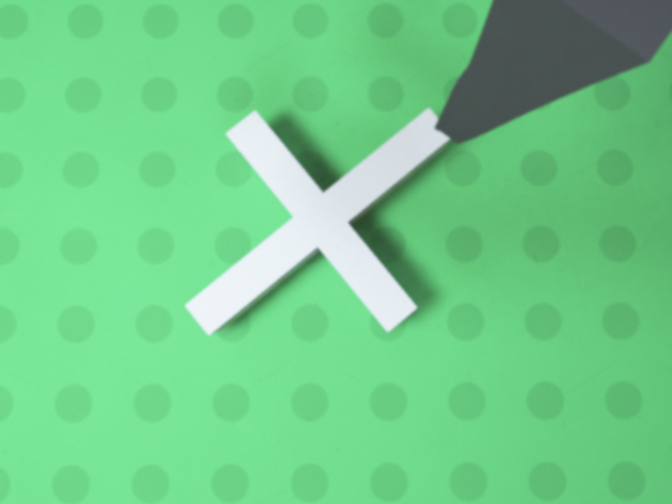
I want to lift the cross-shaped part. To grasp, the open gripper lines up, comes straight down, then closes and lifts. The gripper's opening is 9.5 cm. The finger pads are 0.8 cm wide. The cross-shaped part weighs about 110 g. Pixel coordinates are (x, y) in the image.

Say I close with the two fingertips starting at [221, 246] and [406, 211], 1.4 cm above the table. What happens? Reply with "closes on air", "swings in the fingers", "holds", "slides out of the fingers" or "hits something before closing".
holds
